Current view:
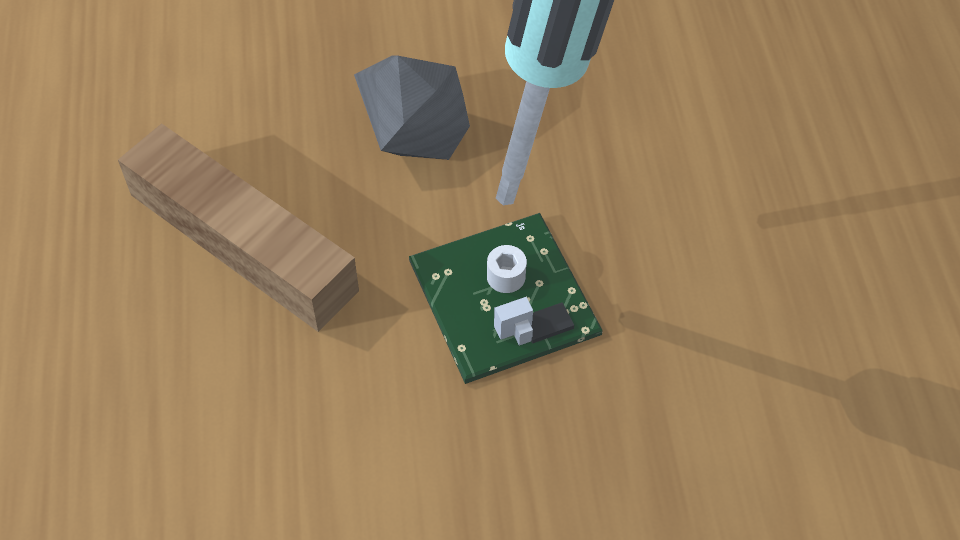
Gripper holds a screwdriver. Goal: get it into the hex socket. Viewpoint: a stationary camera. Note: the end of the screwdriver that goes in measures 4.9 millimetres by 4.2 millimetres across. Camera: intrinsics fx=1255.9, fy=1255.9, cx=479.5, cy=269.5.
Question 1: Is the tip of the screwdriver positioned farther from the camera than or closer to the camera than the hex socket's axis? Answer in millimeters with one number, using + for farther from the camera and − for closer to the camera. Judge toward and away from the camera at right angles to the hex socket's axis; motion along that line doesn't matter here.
1.9

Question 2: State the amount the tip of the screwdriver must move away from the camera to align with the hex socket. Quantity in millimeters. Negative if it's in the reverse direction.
-1.9

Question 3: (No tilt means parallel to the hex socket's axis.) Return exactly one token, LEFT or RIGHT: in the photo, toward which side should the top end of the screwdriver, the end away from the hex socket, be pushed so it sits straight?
LEFT

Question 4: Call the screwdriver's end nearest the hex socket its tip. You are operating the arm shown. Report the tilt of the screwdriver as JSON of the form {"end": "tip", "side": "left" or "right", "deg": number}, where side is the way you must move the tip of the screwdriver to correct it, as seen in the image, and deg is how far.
{"end": "tip", "side": "right", "deg": 8}

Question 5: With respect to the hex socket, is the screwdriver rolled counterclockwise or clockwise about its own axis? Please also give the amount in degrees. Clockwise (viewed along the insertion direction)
22 deg counterclockwise

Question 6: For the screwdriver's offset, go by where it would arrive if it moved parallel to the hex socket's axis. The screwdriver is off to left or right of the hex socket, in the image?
Left

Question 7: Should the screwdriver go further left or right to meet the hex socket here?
right

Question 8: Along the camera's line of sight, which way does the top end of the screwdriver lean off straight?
Toward the camera

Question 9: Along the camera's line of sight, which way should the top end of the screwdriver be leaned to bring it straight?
Away from the camera

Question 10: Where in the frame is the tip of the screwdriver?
[505, 197]

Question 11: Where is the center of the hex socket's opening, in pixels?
[506, 261]

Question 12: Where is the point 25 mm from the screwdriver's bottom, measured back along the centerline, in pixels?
[524, 133]

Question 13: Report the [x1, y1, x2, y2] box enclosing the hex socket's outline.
[496, 253, 516, 269]

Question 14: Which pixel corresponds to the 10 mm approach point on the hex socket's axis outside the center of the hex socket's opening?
[508, 238]

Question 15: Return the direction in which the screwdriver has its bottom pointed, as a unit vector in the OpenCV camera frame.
[-0.14, 0.49, 0.86]

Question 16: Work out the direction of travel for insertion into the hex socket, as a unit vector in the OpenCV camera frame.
[-0.01, 0.54, 0.84]

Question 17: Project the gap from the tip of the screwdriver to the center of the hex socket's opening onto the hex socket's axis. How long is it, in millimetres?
23.4 mm

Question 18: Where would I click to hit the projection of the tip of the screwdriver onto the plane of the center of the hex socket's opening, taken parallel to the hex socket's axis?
[503, 254]
